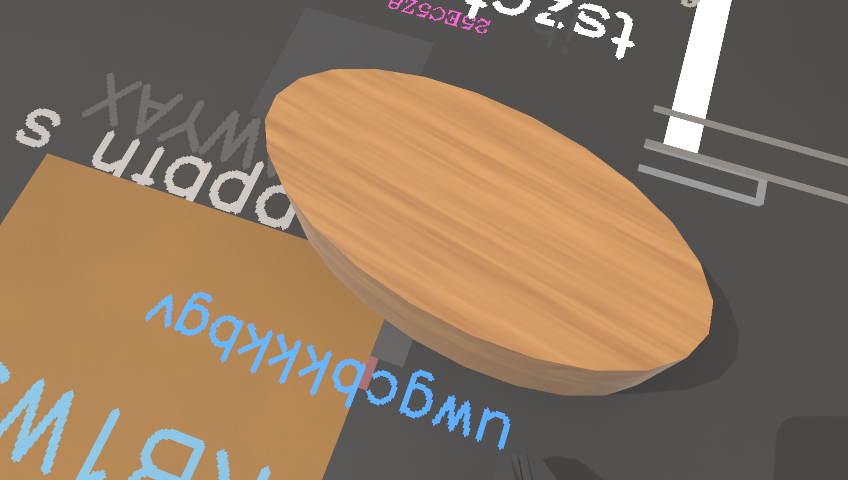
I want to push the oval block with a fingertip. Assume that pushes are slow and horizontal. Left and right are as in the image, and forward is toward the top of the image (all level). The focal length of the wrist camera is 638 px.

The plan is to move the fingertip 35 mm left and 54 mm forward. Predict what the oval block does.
It slides, and turns clockwise by about 15° (seen from above).

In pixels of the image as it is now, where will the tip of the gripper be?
(349, 227)

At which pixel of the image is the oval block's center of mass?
(470, 233)

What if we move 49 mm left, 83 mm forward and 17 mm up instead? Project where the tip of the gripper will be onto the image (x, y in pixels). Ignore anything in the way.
(280, 75)
